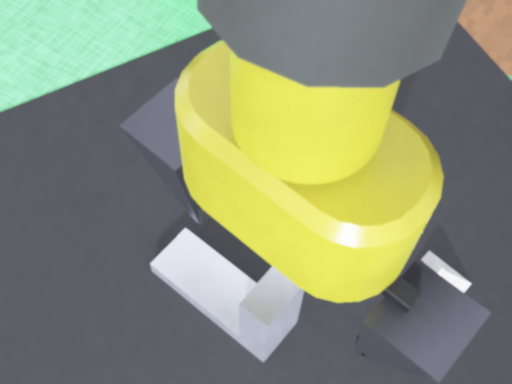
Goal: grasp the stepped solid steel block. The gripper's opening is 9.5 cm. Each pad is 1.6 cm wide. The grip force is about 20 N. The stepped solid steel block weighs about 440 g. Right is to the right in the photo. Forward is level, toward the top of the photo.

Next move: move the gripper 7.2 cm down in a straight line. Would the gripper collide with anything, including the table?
Yes
